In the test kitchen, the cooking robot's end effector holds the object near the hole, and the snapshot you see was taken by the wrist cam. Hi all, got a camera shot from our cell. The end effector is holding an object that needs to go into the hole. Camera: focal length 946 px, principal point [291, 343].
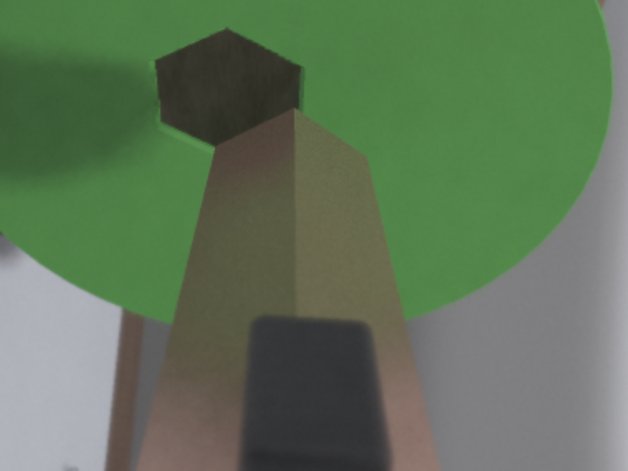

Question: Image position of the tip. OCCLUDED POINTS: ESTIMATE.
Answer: [288, 193]
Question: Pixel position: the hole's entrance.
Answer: [228, 99]
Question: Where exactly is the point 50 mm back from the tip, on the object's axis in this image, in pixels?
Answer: [287, 295]
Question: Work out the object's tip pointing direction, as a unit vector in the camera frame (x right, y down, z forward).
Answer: [0.00, -0.47, 0.88]
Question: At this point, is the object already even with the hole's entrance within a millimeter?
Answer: No
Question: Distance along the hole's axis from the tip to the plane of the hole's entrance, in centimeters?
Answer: 2.8 cm
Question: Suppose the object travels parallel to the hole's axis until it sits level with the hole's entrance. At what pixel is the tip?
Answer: [292, 102]
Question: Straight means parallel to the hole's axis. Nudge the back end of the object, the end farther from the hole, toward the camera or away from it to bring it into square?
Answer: Away from it
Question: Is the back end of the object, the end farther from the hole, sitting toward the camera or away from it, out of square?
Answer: Toward the camera
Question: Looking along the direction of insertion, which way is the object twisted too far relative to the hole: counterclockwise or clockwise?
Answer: clockwise
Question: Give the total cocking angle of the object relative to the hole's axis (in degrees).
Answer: 27°
